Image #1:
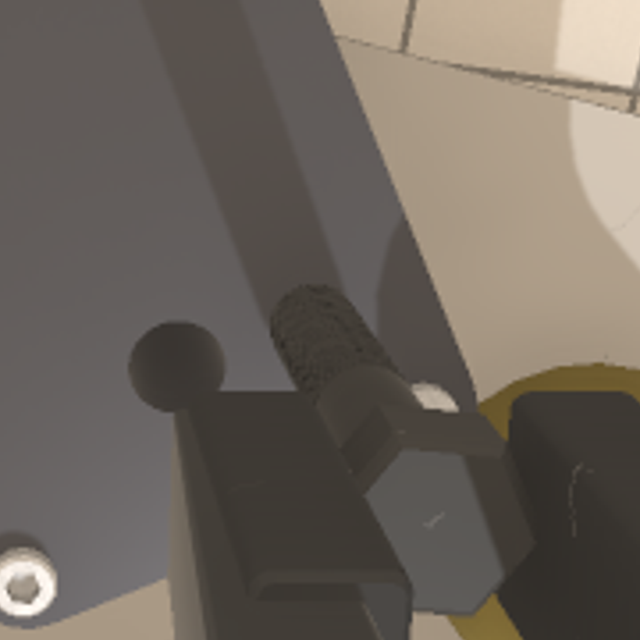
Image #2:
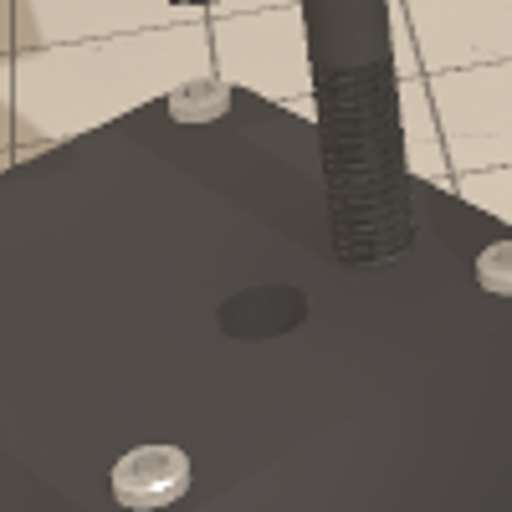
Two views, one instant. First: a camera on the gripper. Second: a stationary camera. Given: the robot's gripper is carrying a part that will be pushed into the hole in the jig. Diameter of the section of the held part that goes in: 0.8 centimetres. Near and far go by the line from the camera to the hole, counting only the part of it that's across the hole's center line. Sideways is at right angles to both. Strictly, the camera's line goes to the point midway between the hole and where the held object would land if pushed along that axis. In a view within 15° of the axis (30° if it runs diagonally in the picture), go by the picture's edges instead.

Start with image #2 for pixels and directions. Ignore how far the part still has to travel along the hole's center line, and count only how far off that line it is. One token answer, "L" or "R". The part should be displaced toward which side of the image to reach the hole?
L
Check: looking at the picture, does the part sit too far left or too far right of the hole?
Too far right
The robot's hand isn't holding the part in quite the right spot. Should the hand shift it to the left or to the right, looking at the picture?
It should shift it to the left.
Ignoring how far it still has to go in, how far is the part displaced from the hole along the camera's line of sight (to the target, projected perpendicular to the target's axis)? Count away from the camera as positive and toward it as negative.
+6.3 mm
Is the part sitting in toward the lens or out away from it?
out
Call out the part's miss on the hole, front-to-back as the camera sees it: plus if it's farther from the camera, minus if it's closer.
+6.3 mm
